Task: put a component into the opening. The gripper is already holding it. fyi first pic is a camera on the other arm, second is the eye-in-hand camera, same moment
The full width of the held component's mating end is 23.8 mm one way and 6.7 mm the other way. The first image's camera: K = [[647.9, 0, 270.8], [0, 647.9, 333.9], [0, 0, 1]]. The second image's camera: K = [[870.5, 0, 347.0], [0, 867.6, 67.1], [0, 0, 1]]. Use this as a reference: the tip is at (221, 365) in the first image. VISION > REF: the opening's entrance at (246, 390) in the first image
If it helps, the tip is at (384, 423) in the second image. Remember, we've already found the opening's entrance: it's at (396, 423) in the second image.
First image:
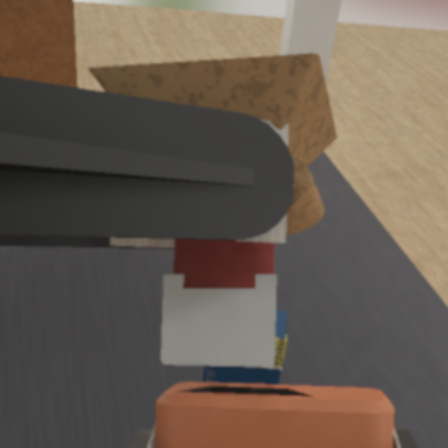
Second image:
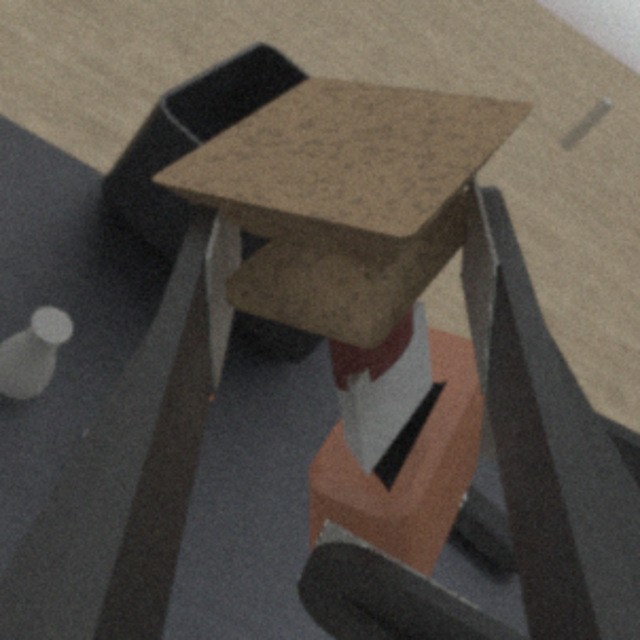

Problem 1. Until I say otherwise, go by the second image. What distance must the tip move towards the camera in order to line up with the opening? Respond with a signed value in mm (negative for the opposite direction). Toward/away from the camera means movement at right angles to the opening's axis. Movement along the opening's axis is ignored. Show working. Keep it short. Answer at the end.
The second image: tip at (384, 423), opening at (396, 423)
The first image: tip at (221, 365), opening at (246, 390)
Let g be the gap along the axis, d the offset away from the second image's camera, and s the offset to the right in the second image
s ≈ -2.1 mm
In the second image it looks -0.1 mm out along the axis: 0.71 g + 0.71 d + 0.01 s = -0.1
In the first image it looks -5.5 mm across the axis (right is positive): 0.97 d + 0.26 s = -5.5
Solving: g = 5.0 mm, d = -5.1 mm
So: -5.1
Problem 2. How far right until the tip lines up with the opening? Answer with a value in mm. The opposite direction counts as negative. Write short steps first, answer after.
Tip at (384, 423), opening at (396, 423)
Gap along the axis ≈ 4.9 mm
Pushed straight in, it lands at (383, 445)
Its miss has a component of 11.9 px left
Scale that way ≈ 5.62 px/mm
Offset = 11.9 / 5.62 = 2.1 mm
So: +2.1
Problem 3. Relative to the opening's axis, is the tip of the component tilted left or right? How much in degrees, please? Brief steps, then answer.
Tip at (384, 423)
50 mm back along its center line: (353, 166)
If it were straight, that would be at (394, 172)
The difference has a component of 41.0 px left
At about 6.55 px/mm, that's 41.0 / 6.55 = 6.3 mm
Its rear end leans asin(6.3 / 50) = 7° that way, so its tip points right
So: 7° right
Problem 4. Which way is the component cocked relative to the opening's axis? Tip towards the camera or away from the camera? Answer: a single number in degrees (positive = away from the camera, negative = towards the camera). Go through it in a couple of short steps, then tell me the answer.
If it were straight, the component would be seen about 45° from end-on
It's seen about 48° from end-on
Its rear end leans 48 - 45 = 3° away from the camera, so its tip points towards the camera
So: -3
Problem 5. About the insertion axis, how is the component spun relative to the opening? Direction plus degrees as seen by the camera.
CW 6°
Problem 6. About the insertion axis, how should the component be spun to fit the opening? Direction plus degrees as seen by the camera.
CCW 6°
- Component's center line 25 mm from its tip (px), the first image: (224, 246)
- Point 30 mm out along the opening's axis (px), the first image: (249, 244)
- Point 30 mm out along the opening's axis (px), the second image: (402, 287)
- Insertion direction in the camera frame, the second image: [-0.01, 0.92, 0.39]
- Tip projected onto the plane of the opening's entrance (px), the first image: (220, 389)
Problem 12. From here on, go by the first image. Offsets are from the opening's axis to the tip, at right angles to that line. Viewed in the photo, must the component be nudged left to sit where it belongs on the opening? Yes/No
No
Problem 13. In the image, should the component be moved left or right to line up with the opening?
Right
